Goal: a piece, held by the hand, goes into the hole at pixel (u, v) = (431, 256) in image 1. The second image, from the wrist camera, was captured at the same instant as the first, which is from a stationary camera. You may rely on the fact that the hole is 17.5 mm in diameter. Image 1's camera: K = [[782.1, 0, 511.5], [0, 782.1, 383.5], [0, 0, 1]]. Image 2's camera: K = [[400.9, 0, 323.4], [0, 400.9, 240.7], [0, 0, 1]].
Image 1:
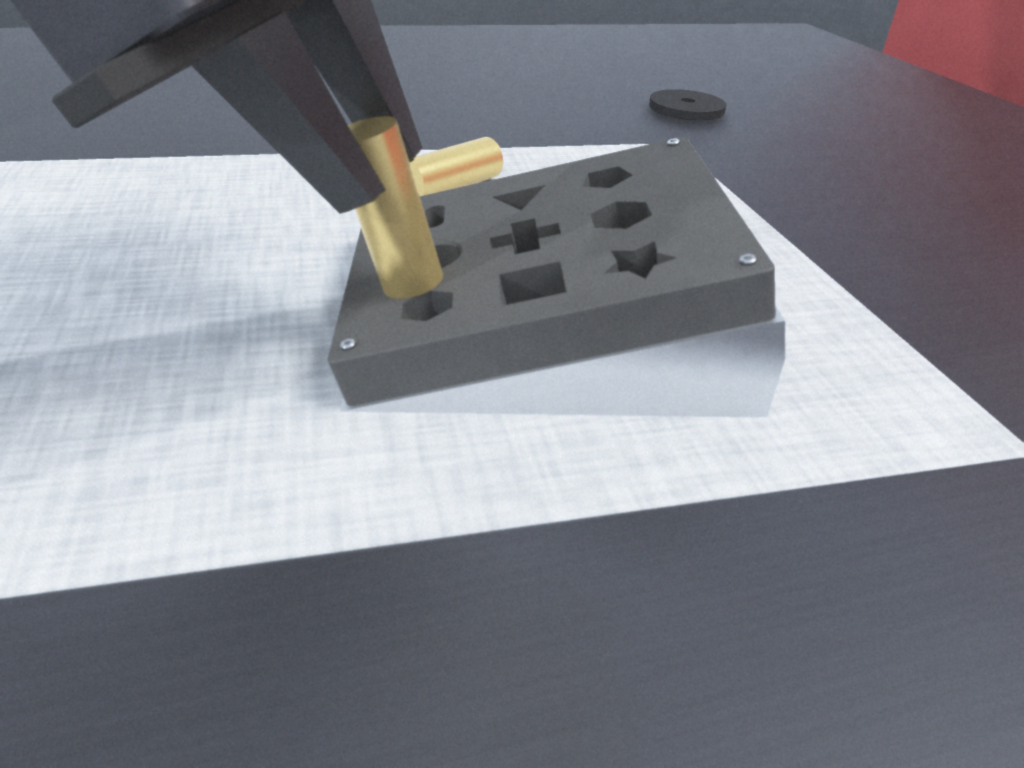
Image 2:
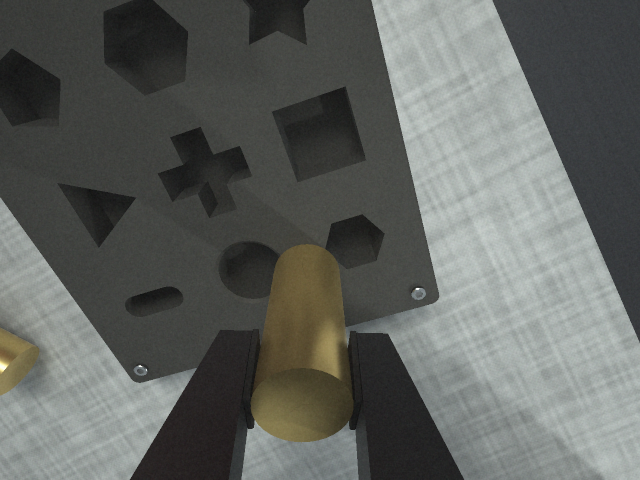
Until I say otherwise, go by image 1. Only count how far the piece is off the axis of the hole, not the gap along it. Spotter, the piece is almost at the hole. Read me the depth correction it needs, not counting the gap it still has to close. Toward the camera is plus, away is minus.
-13.0 mm

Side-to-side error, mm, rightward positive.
-7.1 mm

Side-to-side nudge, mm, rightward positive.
7.1 mm

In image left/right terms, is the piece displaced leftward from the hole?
Yes
